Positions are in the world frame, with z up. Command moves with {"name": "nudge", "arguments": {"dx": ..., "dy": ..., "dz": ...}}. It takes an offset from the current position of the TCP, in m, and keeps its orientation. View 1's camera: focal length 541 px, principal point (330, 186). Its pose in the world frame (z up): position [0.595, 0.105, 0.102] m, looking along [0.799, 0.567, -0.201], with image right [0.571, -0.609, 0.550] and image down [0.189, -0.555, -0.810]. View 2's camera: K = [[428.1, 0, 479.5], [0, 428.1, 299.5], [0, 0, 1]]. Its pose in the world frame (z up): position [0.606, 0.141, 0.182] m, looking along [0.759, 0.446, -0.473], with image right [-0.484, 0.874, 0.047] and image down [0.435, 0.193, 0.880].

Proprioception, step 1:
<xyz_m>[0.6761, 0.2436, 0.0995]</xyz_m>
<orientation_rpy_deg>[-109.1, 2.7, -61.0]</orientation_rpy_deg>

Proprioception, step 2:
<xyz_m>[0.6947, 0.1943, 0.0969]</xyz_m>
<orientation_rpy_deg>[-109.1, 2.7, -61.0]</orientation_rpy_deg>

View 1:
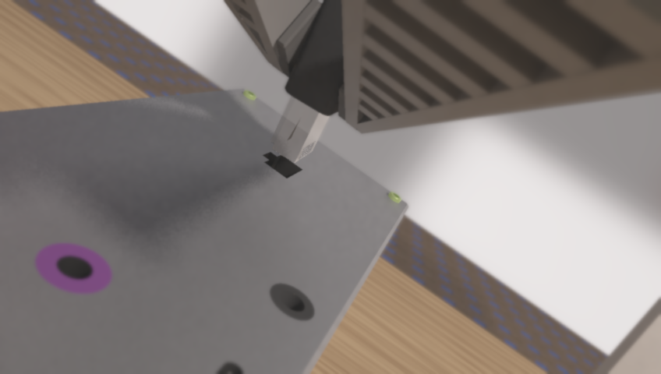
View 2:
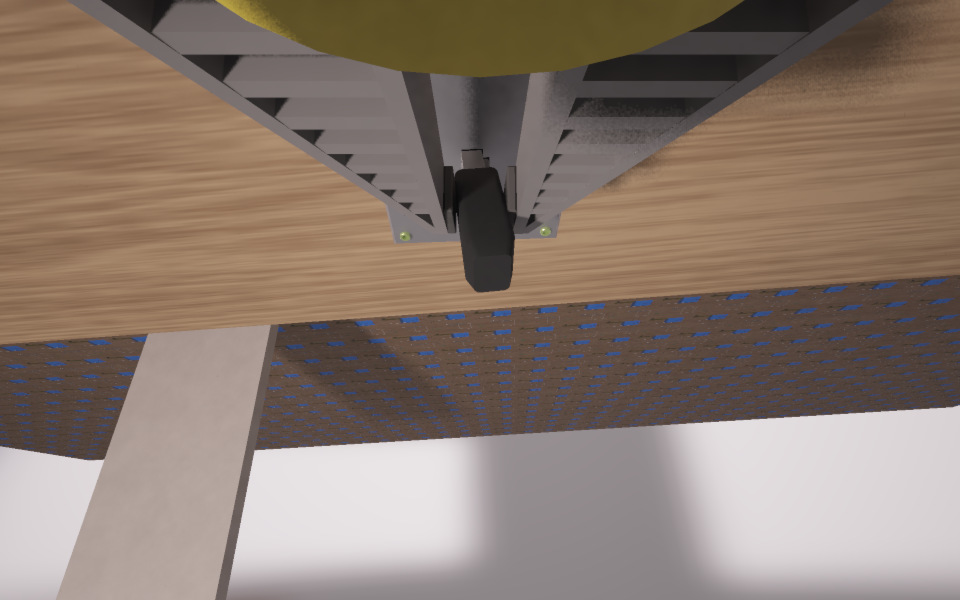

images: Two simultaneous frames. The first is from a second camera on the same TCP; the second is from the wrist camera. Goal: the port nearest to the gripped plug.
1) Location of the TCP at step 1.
[0.6761, 0.2436, 0.0995]
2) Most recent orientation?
[-109.1, 2.7, -61.0]
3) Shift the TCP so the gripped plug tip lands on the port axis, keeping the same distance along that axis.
{"name": "nudge", "arguments": {"dx": 0.0029, "dy": 0.0022, "dz": 0.0005}}
